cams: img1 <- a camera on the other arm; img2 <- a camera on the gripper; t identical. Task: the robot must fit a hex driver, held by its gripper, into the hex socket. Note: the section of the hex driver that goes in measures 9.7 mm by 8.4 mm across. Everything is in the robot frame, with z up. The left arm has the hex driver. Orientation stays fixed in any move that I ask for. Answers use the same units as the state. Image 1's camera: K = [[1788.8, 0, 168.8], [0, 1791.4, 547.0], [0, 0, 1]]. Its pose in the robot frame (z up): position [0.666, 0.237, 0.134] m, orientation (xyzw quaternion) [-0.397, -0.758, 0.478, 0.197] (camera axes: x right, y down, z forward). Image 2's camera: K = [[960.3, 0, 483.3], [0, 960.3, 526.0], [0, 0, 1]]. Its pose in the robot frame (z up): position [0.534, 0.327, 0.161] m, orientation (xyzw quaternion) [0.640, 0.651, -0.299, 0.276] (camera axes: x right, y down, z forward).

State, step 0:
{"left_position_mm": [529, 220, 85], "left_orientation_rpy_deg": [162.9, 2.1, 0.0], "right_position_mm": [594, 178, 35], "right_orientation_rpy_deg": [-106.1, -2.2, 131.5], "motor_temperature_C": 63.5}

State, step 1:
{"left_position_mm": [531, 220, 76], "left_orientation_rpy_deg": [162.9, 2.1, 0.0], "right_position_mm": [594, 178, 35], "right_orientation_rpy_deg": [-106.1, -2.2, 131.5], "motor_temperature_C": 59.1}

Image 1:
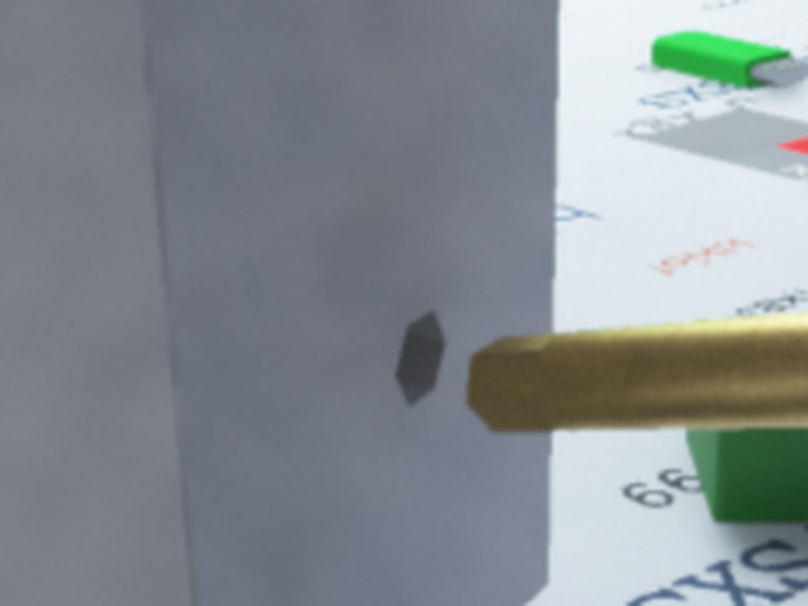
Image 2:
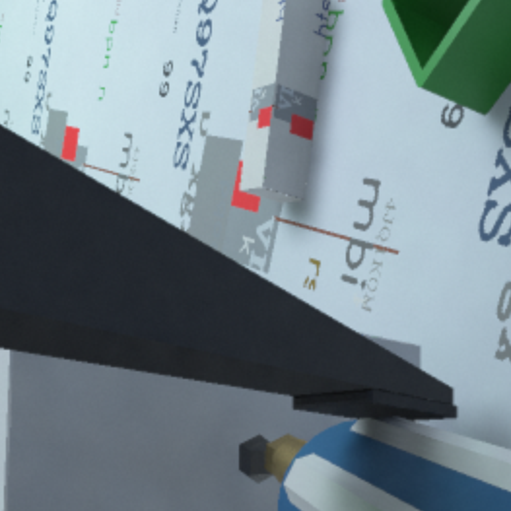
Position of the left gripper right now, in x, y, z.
[531, 220, 76]
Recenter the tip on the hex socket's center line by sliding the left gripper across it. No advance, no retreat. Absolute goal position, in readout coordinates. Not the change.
[531, 220, 77]
